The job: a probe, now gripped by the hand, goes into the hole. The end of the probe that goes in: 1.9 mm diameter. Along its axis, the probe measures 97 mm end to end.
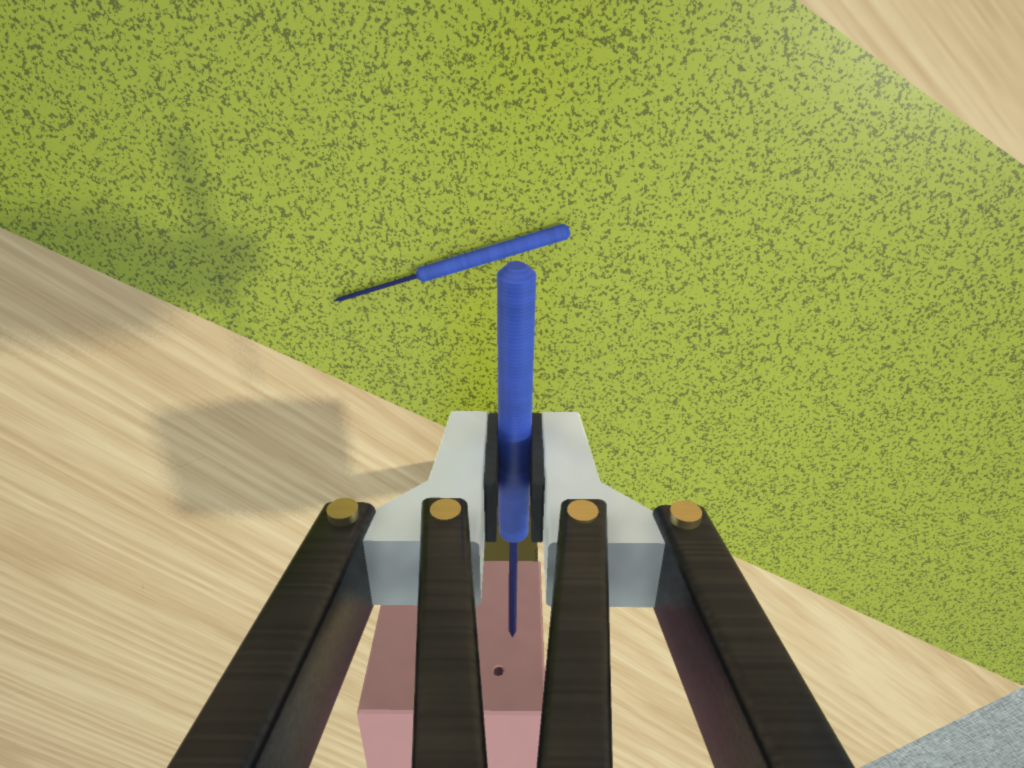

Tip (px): (512, 636)
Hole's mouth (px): (498, 670)
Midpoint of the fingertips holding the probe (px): (514, 440)
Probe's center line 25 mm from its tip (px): (513, 570)
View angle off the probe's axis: 32°
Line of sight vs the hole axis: 36°
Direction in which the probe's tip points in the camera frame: [-0.01, 0.80, 0.60]
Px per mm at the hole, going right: 4.2
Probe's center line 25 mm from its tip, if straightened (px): (512, 561)
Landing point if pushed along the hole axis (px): (512, 661)
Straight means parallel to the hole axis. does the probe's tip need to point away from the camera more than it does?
no
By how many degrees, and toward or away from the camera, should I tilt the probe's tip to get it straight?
6 degrees, toward the camera.
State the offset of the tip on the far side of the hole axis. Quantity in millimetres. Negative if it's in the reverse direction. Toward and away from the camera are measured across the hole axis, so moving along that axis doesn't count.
2.5
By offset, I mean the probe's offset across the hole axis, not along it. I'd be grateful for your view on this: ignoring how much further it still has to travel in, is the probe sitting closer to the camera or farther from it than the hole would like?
farther
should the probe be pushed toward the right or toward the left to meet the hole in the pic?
toward the left
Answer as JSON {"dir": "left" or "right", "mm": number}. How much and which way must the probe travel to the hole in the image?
{"dir": "left", "mm": 3.3}
